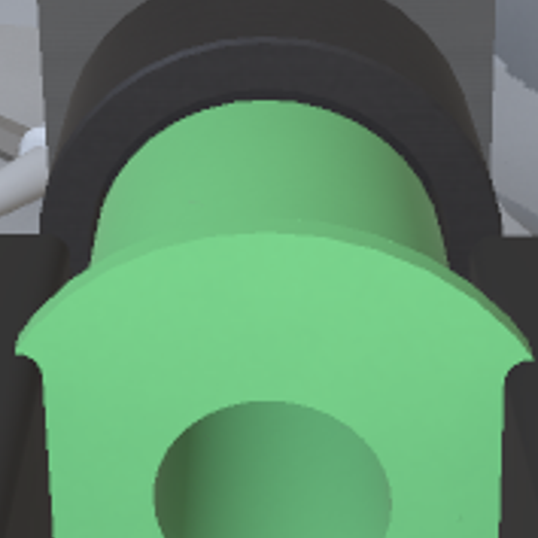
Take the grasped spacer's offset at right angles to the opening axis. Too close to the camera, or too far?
Too close.
